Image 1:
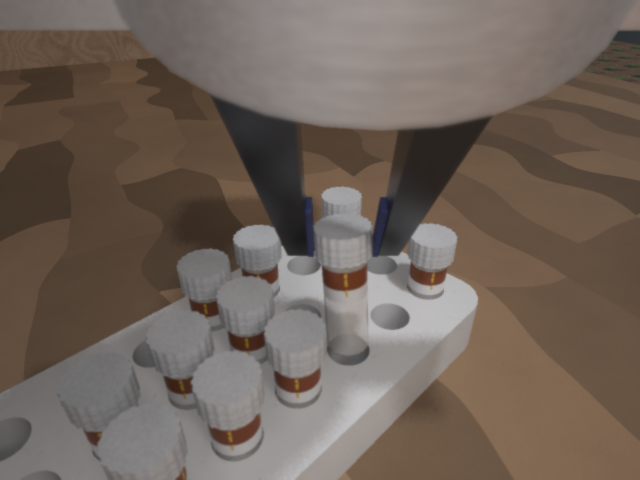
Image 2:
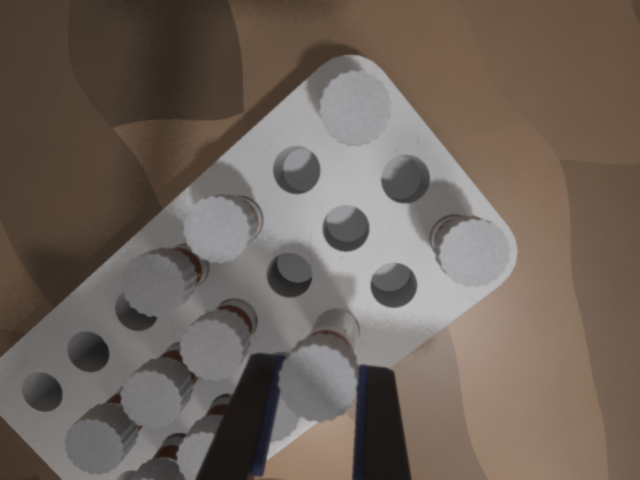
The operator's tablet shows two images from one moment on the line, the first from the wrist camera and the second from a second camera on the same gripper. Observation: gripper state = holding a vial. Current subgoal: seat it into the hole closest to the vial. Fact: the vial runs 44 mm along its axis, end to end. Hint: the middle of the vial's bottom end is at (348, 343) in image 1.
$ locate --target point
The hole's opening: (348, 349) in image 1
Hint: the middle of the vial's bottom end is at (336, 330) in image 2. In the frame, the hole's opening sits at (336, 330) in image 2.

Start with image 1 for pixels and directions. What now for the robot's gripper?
Tilt the vial's tail end 4 deg to the right and 5 deg toward the viewer, pivoting on its leading end. Shift the vial 0.07 cm toward the viewer. Then guide it straight in.
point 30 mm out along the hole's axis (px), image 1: (350, 278)
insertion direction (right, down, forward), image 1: [0.00, 0.84, 0.54]
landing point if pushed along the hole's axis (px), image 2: (336, 328)
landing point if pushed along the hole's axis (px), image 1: (348, 347)
